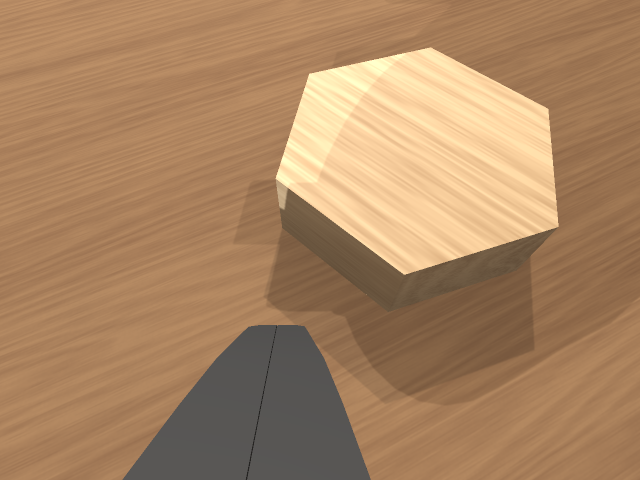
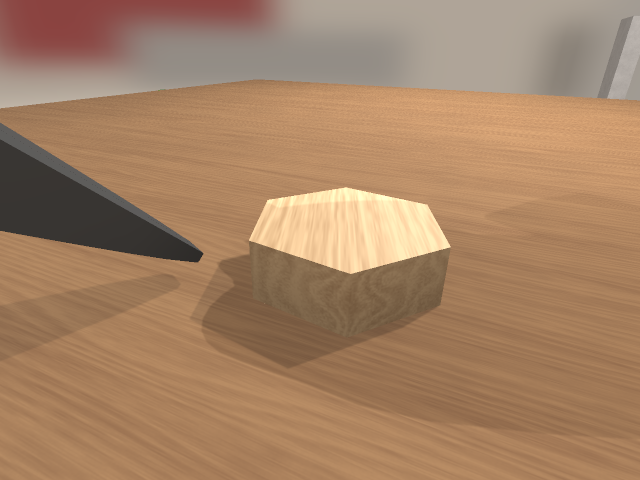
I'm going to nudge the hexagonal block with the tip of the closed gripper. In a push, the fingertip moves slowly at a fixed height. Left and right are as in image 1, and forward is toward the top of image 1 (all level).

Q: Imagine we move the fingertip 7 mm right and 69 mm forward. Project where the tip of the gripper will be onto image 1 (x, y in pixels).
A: (307, 135)

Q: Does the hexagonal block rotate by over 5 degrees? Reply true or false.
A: true

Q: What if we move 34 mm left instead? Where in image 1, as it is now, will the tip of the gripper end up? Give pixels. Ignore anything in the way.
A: (149, 329)

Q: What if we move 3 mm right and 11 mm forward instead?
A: (289, 292)

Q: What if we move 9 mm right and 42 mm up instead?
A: (306, 258)

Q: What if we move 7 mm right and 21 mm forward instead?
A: (304, 261)
